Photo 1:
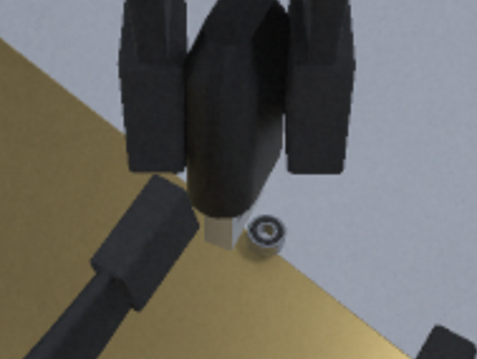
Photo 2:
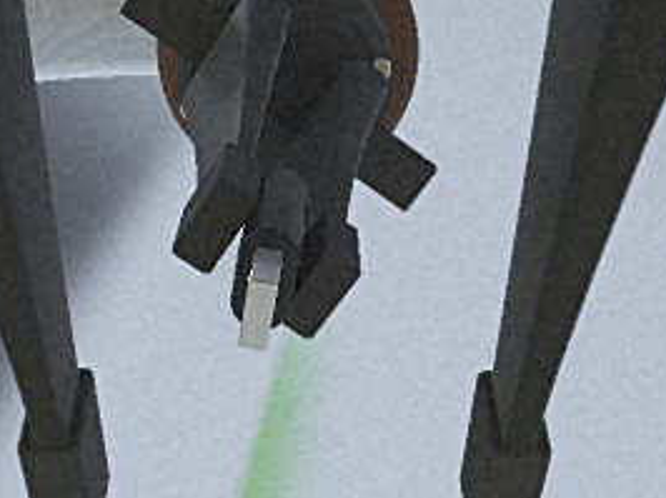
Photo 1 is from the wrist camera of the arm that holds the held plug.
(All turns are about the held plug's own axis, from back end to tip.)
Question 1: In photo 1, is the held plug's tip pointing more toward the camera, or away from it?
away

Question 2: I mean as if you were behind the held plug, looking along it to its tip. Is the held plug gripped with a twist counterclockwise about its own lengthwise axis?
no

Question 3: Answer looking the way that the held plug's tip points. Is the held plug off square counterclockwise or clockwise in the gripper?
clockwise

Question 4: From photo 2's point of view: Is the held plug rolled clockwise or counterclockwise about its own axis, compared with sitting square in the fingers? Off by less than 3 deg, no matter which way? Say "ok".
counterclockwise

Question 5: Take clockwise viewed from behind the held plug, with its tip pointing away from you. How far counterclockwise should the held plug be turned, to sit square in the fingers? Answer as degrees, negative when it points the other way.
25
